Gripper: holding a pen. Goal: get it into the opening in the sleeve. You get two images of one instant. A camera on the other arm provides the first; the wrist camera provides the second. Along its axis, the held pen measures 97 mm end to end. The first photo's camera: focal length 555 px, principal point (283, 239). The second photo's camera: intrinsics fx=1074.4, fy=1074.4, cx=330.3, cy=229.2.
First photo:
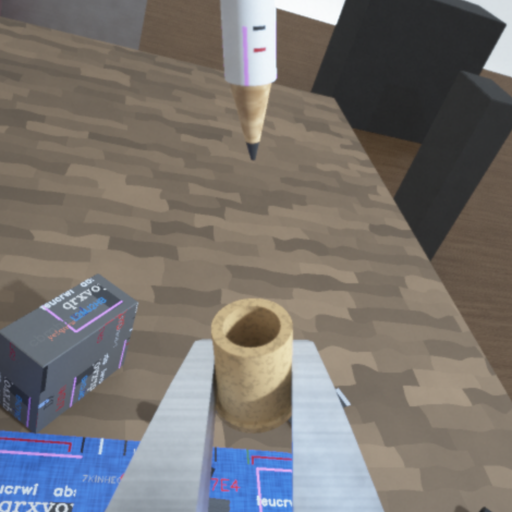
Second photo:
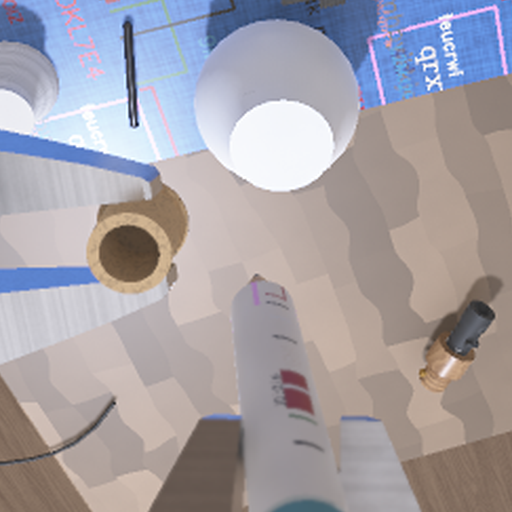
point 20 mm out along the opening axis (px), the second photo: (114, 286)
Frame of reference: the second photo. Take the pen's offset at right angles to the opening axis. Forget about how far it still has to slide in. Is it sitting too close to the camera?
Yes
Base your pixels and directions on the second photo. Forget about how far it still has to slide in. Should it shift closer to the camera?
No
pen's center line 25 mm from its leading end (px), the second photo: (265, 325)
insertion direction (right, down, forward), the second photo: [-0.04, -0.28, 0.96]
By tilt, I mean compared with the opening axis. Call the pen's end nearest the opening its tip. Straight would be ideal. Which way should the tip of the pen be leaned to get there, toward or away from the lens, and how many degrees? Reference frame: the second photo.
Toward the lens, 2°
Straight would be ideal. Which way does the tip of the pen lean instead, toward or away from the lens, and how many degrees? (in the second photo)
Away from the lens, 2°
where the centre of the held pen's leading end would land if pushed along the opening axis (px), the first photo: (256, 249)
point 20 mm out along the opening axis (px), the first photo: (248, 251)
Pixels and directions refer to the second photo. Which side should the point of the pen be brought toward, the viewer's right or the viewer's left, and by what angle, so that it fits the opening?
The viewer's right, 4°
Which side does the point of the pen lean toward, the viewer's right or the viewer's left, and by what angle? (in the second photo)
The viewer's left, 4°
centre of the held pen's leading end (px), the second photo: (256, 276)
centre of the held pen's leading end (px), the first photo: (253, 159)
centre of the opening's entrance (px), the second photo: (129, 254)
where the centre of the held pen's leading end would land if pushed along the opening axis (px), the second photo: (259, 236)
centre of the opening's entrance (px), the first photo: (251, 325)
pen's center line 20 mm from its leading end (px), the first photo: (250, 69)
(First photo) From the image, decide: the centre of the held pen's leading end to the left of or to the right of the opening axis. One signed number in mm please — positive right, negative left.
1.9
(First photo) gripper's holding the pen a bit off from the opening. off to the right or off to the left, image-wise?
to the right
